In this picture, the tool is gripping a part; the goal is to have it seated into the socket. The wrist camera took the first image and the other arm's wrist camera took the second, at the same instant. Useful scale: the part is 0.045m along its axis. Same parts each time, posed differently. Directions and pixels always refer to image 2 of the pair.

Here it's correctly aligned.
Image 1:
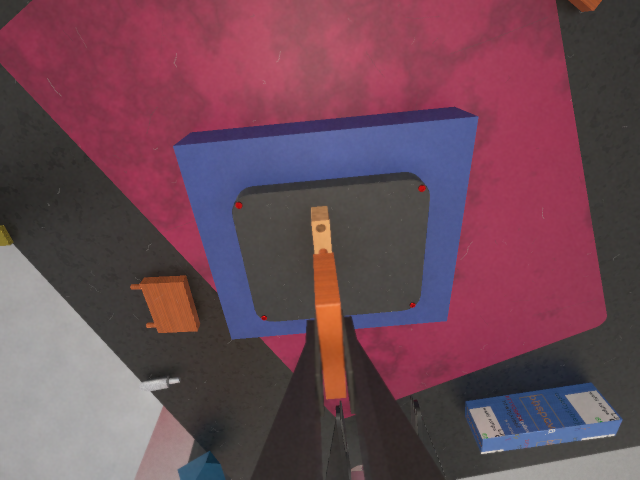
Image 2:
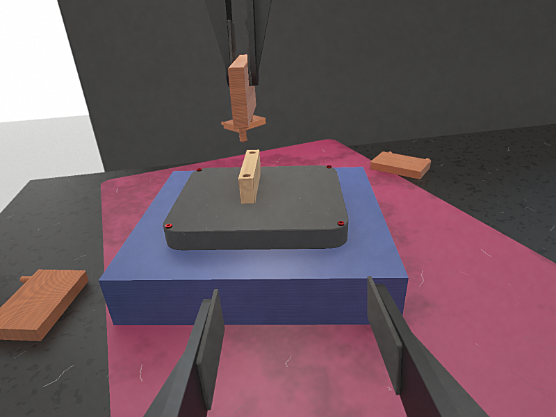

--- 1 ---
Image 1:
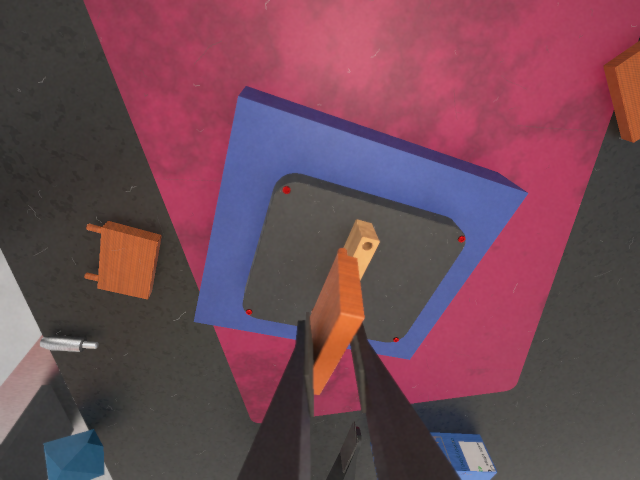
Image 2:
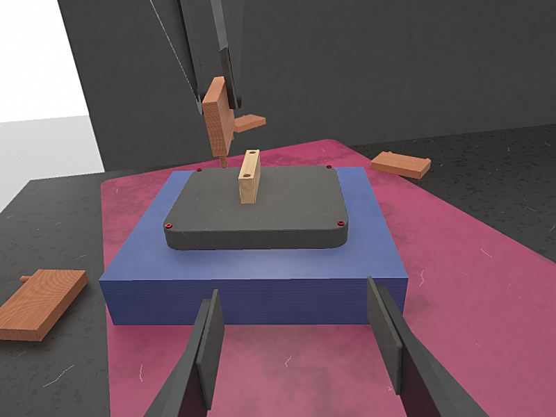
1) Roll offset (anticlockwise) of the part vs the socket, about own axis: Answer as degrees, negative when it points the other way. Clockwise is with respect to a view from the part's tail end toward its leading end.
+2
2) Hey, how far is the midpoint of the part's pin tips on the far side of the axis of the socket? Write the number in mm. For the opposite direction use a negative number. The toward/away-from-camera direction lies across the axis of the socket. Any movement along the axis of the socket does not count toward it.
+2.5
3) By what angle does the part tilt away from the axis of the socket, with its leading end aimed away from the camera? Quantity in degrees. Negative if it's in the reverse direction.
+5
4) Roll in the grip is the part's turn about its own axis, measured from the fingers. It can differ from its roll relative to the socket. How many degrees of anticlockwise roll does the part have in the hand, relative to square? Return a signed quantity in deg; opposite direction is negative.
-22
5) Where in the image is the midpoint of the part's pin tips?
(228, 152)
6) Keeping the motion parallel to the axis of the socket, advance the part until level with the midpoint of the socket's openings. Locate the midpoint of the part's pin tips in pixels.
(229, 163)

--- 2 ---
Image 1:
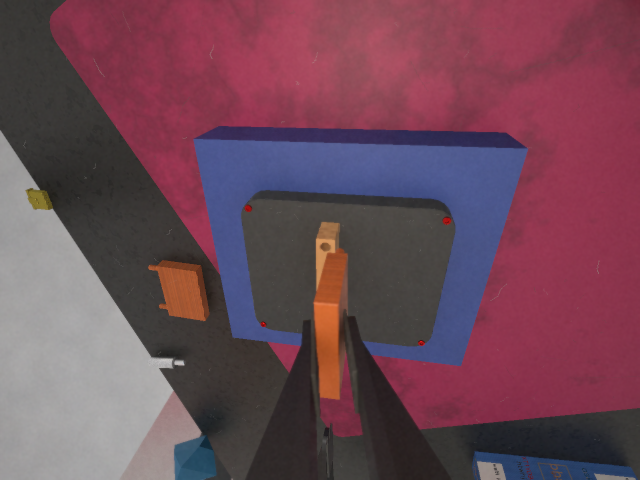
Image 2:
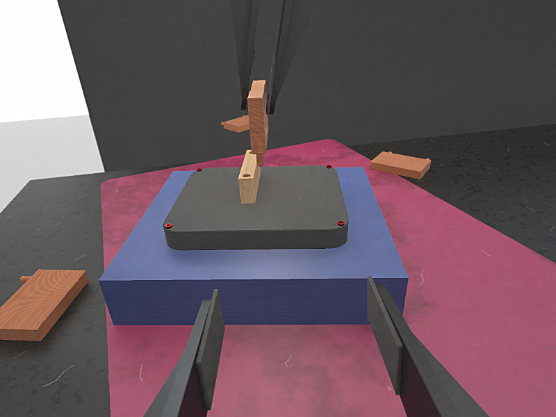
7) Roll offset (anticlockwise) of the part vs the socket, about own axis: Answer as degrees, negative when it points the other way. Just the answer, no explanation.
+2
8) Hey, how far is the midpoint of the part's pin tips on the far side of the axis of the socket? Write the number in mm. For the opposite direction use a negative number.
+1.1
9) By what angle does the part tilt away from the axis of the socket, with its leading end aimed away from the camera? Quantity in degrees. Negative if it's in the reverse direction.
0
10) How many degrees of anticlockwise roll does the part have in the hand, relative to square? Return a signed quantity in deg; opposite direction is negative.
-3
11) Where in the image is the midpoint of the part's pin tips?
(261, 153)
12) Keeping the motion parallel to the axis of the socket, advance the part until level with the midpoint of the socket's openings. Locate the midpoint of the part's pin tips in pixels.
(262, 161)

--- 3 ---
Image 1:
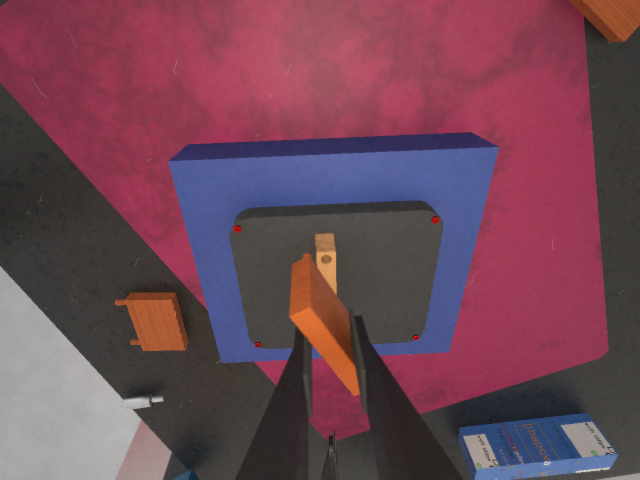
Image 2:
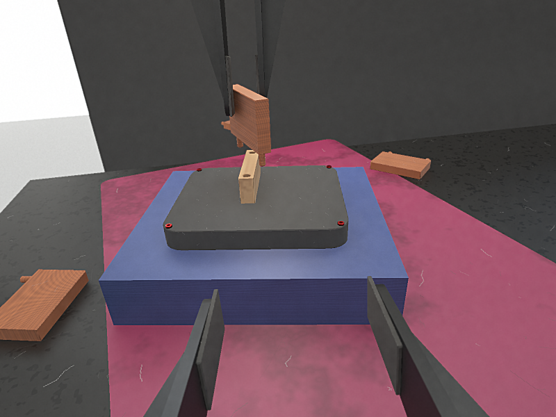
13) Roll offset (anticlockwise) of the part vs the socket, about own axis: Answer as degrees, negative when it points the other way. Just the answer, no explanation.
+27
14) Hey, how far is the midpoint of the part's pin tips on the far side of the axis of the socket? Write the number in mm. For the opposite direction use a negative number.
+6.8
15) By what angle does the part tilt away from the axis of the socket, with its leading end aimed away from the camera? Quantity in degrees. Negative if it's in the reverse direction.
0
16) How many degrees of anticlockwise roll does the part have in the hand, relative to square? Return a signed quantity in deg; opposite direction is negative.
+24
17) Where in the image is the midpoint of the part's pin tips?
(250, 155)
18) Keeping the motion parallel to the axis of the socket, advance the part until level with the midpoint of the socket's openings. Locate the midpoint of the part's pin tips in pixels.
(251, 159)

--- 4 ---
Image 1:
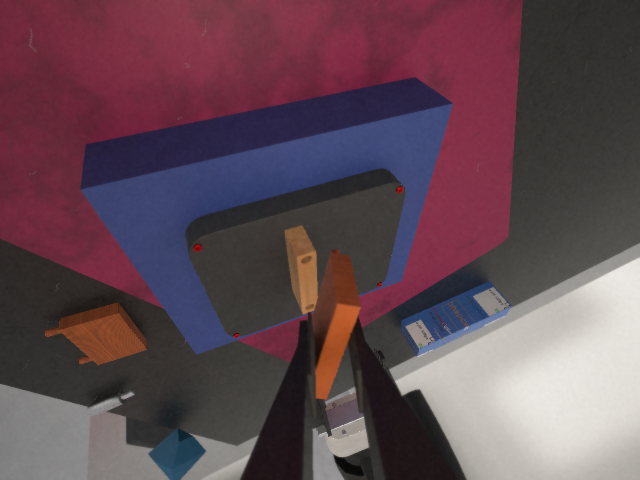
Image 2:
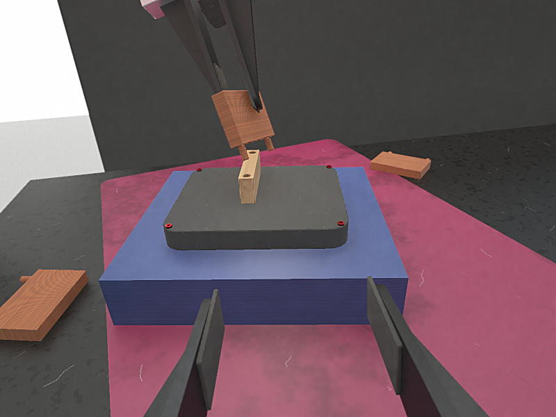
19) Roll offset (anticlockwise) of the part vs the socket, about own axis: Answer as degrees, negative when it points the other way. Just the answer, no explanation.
-17
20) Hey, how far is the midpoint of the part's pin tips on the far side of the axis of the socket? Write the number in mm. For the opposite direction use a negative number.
+1.2
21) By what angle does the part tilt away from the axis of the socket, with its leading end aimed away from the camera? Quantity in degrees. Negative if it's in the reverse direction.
-21
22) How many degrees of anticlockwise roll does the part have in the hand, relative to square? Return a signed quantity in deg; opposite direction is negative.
-17
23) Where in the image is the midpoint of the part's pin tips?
(259, 154)
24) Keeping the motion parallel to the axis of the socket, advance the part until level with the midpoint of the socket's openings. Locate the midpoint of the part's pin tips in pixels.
(260, 161)
